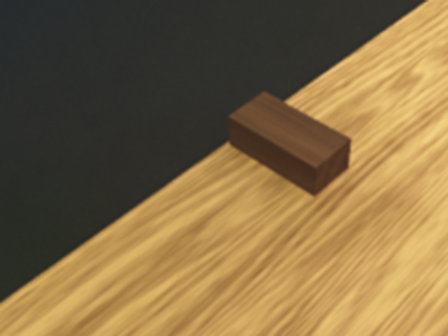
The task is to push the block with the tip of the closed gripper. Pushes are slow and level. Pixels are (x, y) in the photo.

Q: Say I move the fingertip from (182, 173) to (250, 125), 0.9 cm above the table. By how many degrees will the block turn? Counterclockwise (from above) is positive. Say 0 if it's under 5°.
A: -23
